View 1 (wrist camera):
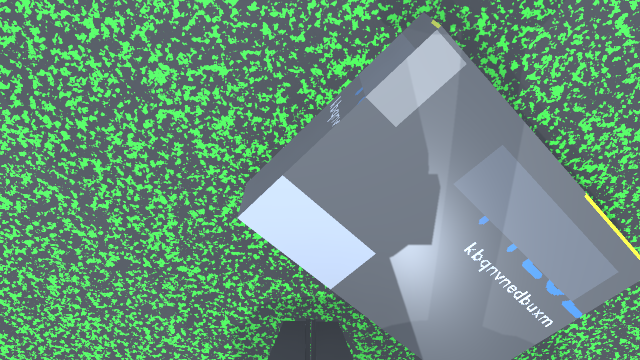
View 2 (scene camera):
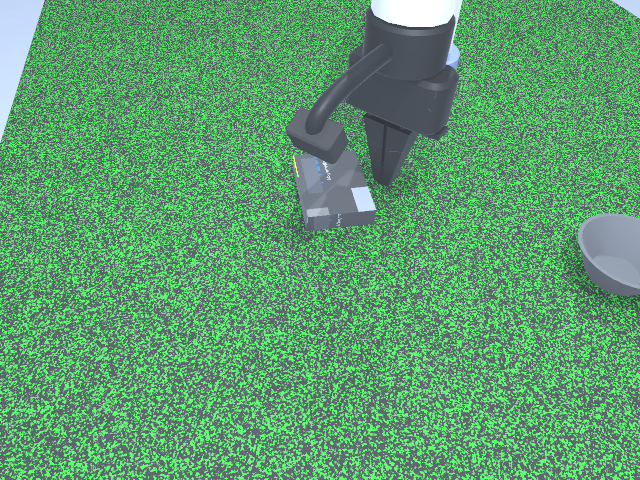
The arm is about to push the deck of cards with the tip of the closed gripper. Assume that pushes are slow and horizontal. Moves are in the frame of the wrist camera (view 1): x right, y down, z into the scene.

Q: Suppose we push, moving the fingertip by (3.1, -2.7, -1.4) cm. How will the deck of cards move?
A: It slides along with almost no turn.
